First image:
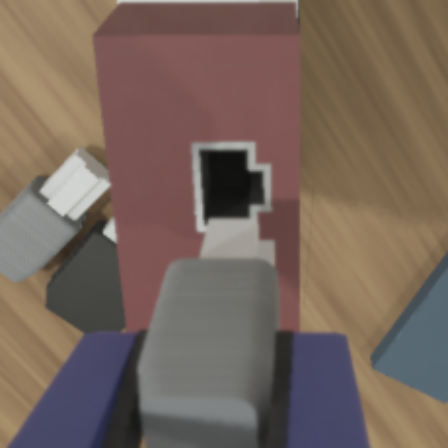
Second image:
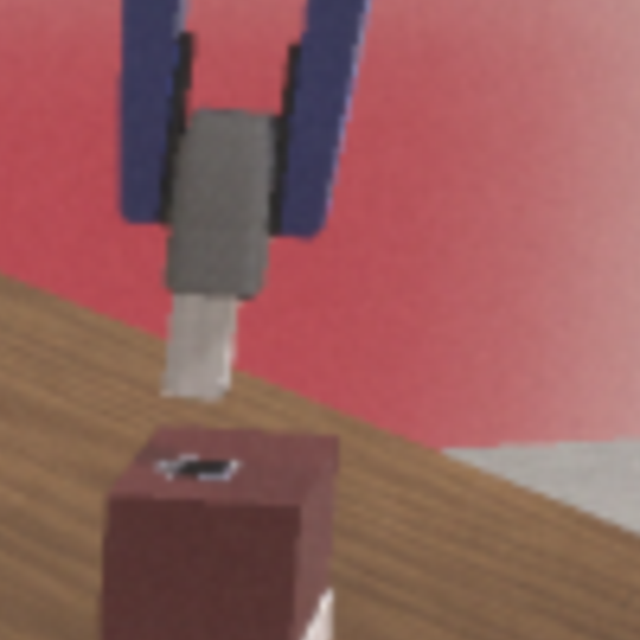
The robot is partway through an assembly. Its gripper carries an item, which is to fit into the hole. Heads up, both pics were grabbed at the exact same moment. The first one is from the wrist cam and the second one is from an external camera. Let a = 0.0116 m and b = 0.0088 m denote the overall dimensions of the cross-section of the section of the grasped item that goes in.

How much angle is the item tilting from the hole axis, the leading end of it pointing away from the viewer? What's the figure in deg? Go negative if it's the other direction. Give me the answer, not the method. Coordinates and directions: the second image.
-2
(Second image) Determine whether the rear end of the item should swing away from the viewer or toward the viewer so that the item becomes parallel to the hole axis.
toward
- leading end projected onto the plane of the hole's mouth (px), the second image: (197, 460)
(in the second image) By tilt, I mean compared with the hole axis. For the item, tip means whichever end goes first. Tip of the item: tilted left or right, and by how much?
Left by 3°
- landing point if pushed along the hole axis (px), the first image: (238, 226)
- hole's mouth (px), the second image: (202, 469)
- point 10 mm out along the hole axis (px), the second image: (207, 400)
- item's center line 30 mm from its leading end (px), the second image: (226, 184)
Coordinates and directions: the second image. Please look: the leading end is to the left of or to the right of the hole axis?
left
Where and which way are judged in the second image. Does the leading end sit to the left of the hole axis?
yes
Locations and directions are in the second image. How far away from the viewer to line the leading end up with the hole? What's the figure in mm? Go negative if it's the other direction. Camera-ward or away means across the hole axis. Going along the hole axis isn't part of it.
-6
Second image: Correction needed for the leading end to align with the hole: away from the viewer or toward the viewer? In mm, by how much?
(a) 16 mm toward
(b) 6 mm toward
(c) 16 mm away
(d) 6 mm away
b
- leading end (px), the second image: (201, 394)
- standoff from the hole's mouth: 10 mm
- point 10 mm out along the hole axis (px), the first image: (221, 216)
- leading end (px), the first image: (235, 255)
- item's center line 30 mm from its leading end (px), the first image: (212, 390)
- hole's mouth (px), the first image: (225, 188)
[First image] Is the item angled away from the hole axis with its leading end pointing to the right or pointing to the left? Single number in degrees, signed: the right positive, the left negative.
2
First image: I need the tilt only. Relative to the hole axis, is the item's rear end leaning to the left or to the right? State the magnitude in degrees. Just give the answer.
left, 2°
